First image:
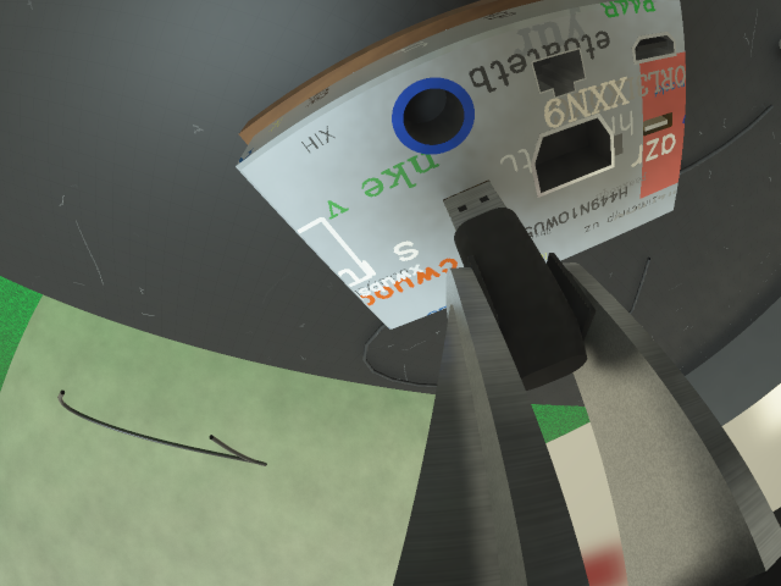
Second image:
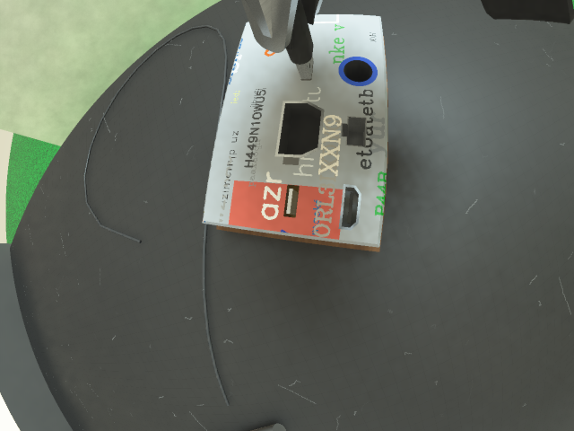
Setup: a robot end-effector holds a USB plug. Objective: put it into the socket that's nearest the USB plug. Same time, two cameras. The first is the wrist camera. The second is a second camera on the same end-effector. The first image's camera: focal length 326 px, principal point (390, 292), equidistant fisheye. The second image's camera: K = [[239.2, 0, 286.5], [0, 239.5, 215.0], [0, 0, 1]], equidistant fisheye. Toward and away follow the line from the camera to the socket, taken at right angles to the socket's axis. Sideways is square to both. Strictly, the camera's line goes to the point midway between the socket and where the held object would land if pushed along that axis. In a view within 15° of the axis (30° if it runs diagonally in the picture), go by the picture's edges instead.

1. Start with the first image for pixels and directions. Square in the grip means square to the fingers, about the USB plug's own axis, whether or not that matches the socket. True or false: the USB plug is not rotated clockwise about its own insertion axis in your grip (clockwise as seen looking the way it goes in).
True

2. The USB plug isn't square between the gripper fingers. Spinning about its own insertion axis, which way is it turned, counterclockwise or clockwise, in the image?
counterclockwise

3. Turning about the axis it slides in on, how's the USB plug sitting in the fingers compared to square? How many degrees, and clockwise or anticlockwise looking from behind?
23 degrees anticlockwise
